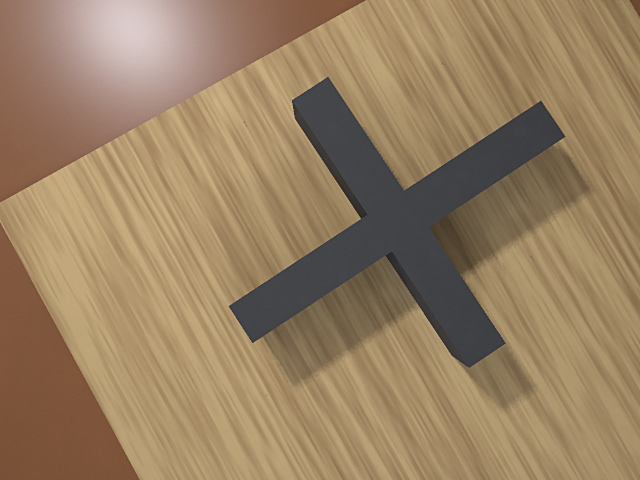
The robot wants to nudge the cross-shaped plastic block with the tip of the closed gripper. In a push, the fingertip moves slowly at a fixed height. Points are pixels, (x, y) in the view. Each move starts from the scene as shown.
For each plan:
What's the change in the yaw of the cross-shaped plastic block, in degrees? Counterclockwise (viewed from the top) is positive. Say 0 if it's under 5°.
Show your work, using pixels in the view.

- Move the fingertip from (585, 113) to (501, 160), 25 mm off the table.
Center of mass: (393, 223)
Looking along the push, its line passes 1 mm right of the center of mass.
That leaves almost no lever to turn it.
Answer: 0

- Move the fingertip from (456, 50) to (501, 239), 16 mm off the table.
Center of mass: (393, 223)
Looking along the push, its line passes 49 mm left of the center of mass.
Pushing on the left turns it clockwise.
Answer: -33
